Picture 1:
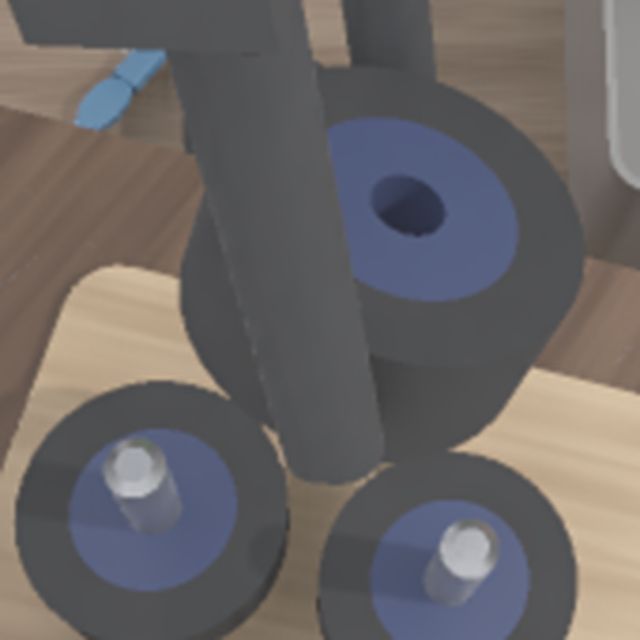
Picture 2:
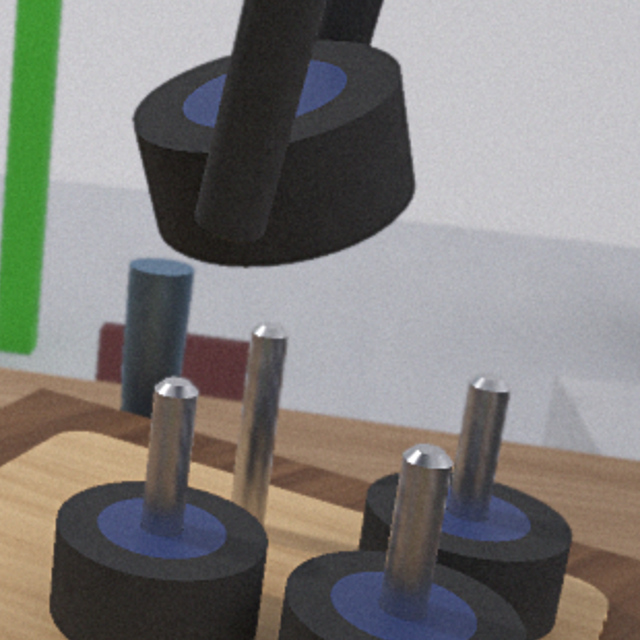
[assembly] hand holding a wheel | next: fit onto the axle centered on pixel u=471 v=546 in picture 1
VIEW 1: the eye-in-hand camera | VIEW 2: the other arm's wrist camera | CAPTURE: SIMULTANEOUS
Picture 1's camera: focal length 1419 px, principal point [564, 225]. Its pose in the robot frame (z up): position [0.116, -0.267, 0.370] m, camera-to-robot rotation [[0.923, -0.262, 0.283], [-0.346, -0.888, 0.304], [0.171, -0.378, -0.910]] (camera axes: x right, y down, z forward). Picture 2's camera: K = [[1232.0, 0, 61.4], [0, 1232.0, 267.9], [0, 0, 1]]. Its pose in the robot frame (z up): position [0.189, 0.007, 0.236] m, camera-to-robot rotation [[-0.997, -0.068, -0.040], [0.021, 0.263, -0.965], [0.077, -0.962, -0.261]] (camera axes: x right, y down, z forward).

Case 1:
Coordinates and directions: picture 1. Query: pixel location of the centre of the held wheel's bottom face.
[357, 310]
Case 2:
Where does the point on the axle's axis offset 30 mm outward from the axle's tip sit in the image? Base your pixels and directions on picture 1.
[495, 508]
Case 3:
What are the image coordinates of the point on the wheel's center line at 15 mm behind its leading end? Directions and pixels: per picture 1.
[391, 240]
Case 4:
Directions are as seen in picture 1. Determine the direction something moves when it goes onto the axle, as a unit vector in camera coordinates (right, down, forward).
[-0.17, 0.38, 0.91]
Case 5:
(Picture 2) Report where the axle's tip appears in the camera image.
[177, 381]
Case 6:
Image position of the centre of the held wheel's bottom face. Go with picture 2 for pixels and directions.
[283, 204]
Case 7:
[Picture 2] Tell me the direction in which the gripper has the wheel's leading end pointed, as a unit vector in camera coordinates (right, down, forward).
[0.24, 0.86, 0.46]
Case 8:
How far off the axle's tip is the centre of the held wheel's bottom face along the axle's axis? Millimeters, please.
46 mm
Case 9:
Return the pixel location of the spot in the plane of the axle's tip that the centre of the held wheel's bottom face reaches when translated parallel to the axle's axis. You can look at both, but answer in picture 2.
[254, 437]
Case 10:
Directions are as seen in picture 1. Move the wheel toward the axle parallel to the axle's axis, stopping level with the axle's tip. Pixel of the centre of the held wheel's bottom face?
[346, 402]
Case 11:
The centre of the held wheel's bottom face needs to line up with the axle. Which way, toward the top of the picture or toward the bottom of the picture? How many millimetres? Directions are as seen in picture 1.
22 mm down
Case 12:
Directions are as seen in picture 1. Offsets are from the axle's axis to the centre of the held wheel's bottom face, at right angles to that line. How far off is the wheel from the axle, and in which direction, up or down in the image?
22 mm up
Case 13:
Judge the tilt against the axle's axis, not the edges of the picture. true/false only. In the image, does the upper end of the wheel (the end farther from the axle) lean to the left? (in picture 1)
false
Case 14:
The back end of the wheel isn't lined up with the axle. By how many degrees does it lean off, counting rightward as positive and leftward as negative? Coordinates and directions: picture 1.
+13°
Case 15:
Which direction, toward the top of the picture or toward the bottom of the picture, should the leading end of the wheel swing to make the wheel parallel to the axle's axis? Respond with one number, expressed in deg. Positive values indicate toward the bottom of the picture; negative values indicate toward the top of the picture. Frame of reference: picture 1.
-18
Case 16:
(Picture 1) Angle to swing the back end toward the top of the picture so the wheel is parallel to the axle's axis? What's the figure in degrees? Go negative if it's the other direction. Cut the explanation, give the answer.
-18
